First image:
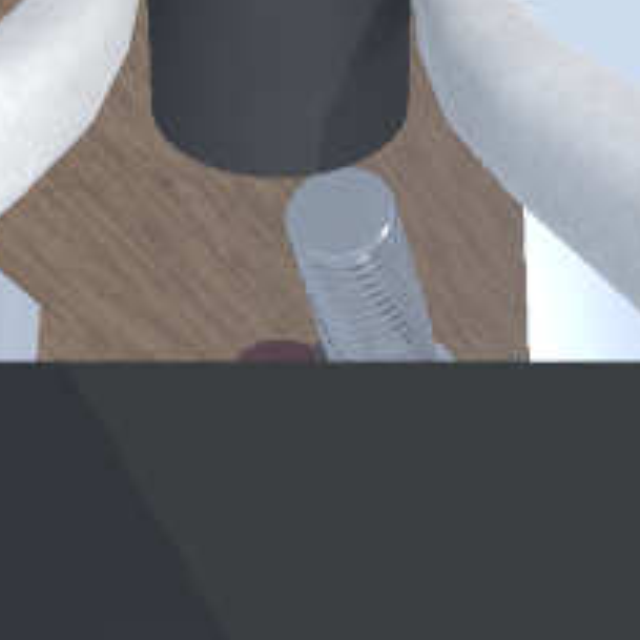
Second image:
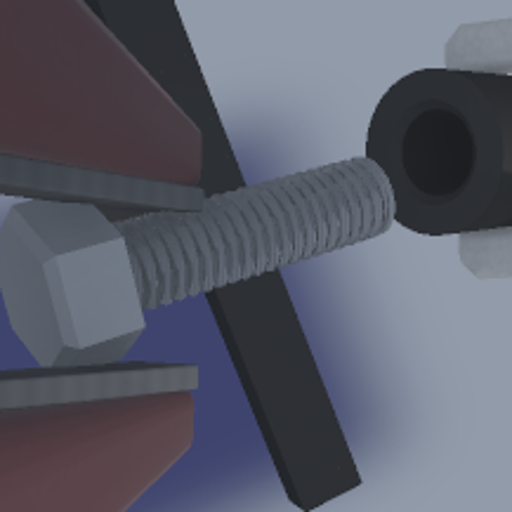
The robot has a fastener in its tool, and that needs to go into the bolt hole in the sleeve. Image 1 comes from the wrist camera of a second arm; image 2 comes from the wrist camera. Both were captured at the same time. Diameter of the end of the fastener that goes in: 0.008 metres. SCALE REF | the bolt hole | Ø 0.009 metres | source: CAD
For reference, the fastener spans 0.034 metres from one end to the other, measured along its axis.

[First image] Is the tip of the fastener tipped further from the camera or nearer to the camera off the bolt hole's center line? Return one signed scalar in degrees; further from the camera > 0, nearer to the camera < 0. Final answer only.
-17
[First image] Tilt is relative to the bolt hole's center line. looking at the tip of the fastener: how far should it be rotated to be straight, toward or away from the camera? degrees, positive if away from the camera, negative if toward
+17°
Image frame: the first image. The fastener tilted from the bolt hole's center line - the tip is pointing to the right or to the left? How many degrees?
10 degrees left
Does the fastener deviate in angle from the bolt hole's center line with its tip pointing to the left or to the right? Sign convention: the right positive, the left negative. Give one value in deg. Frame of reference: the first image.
-10
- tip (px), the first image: (339, 210)
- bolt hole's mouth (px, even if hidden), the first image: (280, 100)
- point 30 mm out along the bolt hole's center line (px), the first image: (284, 440)
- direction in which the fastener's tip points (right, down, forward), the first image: [-0.18, -0.68, -0.71]
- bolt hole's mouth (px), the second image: (431, 152)
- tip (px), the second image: (371, 195)
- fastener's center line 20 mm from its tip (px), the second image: (186, 250)
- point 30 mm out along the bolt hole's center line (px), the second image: (221, 156)
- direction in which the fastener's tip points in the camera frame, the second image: [0.73, -0.29, 0.62]
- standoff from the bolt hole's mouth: 9.8 mm
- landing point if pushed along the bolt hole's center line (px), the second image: (428, 191)
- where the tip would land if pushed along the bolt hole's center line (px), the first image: (339, 93)
